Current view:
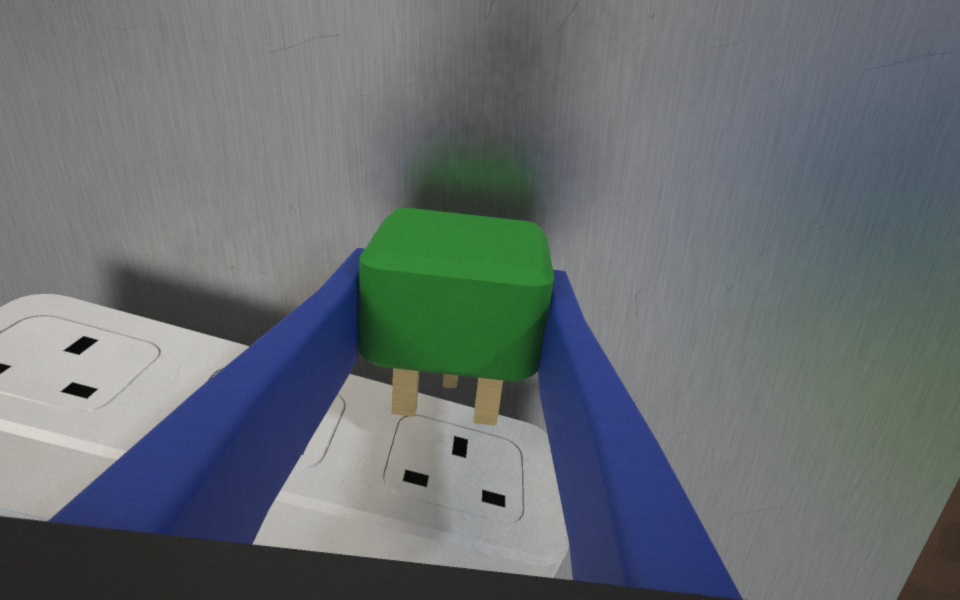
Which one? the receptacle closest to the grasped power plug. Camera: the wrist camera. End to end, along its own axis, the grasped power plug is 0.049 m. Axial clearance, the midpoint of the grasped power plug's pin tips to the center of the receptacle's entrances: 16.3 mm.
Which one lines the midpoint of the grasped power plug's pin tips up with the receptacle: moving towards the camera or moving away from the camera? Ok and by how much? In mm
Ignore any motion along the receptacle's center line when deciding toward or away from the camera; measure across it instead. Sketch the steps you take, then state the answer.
Tip at (448, 395), receptacle at (458, 464)
Gap along the axis ≈ 16.3 mm
Pushed straight in, it lands at (433, 438)
Its miss has a component of 15.9 px away from the camera
Scale that way ≈ 2.3 px/mm
Offset = 15.9 / 2.3 = 6.9 mm
Answer: towards, 6.9 mm
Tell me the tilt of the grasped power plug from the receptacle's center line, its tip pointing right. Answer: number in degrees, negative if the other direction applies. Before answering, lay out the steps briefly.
Tip at (448, 395)
30 mm back along its center line: (456, 302)
If it were straight, that would be at (478, 306)
The difference has a component of 21.4 px left
At about 3.8 px/mm, that's 21.4 / 3.8 = 5.6 mm
Its back end leans asin(5.6 / 30) = 11° that way, so its tip points right
Answer: 11
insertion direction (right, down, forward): [-0.29, 0.86, 0.43]
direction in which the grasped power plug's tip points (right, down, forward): [-0.10, 0.89, 0.44]
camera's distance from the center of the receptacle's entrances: 16.9 cm
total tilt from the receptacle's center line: 11 degrees
